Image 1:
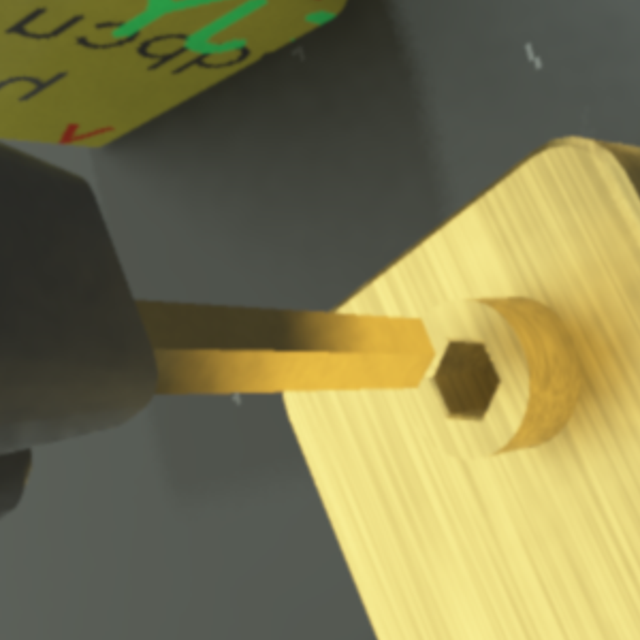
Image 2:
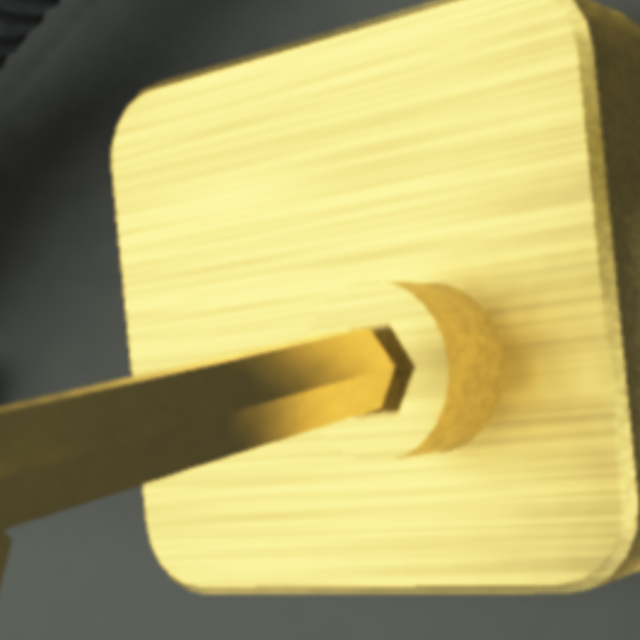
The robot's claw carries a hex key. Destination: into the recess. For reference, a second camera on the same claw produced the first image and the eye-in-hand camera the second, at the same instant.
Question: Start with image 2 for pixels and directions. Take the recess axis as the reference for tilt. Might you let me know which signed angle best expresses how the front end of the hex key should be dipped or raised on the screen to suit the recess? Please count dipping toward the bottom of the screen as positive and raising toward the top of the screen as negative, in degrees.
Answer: +7.1°
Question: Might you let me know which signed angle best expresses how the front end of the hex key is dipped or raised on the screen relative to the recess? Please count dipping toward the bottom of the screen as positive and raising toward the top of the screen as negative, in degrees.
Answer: -7.1°
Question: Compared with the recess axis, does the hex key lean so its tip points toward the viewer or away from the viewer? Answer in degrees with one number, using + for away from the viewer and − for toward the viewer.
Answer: 1.3
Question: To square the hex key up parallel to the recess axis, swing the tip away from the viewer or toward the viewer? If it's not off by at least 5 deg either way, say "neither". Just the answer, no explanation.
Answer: neither
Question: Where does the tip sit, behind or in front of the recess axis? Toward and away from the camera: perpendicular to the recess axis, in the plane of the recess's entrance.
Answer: In front
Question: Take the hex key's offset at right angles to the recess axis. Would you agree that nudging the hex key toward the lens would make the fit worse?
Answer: Yes
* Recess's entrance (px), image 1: (463, 379)
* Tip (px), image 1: (405, 352)
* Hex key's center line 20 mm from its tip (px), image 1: (219, 348)
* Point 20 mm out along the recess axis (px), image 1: (275, 403)
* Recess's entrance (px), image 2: (372, 371)
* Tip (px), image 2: (359, 368)
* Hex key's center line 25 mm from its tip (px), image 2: (73, 446)
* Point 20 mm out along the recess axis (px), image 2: (166, 383)
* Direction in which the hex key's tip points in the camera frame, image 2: [0.52, -0.17, 0.84]
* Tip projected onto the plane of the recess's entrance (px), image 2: (405, 366)
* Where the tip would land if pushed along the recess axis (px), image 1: (448, 348)
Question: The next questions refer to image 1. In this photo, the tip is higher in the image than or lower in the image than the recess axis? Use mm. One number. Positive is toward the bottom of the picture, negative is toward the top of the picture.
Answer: -2.6
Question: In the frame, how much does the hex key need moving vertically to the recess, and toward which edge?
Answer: 2.6 mm, toward the bottom edge
